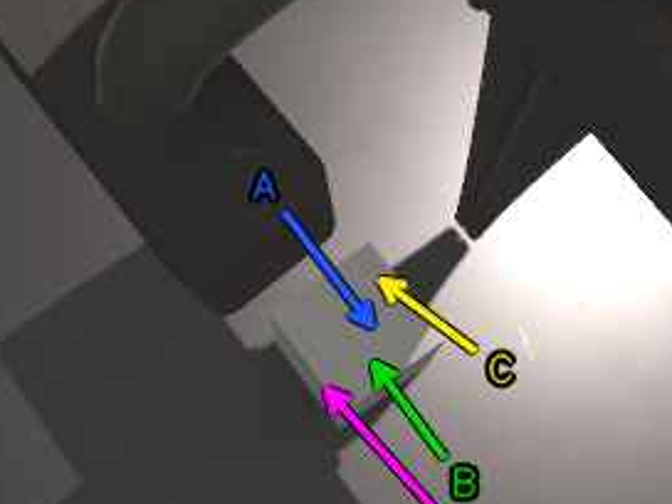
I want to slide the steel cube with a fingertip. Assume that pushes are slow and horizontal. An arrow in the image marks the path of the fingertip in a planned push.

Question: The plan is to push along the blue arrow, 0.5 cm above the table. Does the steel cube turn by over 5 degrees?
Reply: Yes
